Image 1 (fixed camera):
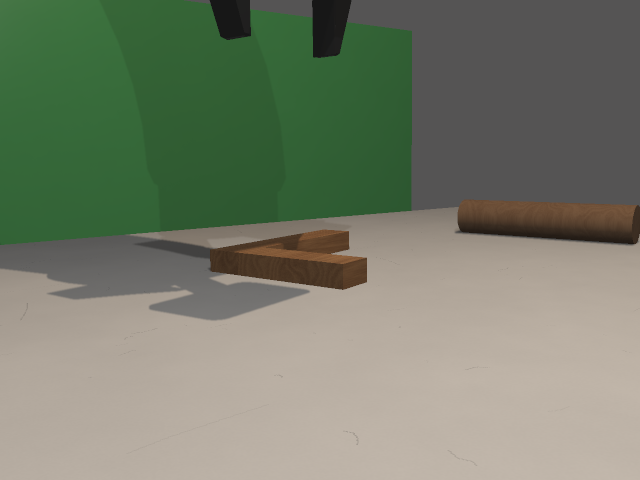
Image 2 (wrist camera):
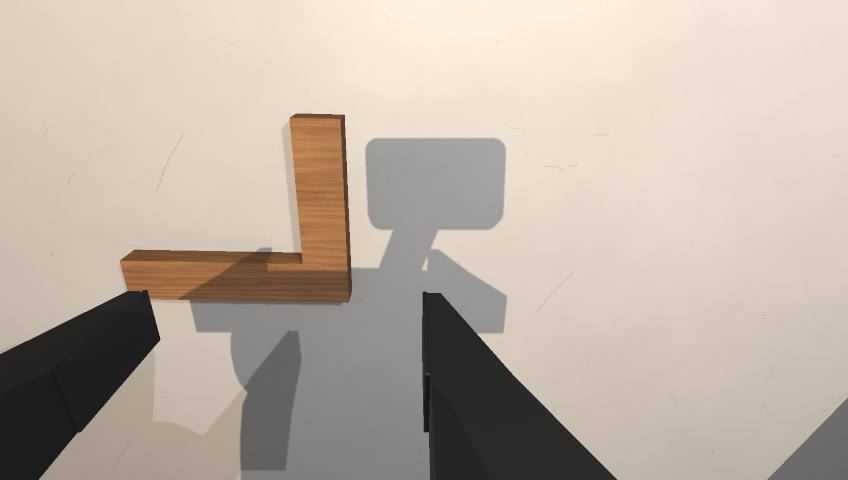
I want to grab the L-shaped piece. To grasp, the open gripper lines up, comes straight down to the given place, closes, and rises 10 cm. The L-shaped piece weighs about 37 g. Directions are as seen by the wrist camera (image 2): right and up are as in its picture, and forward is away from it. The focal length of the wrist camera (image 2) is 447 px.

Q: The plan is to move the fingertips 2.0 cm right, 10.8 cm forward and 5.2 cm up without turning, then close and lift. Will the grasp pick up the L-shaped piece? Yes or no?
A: No

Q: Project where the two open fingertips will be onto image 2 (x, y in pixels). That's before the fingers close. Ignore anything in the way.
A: [323, 176] and [461, 177]
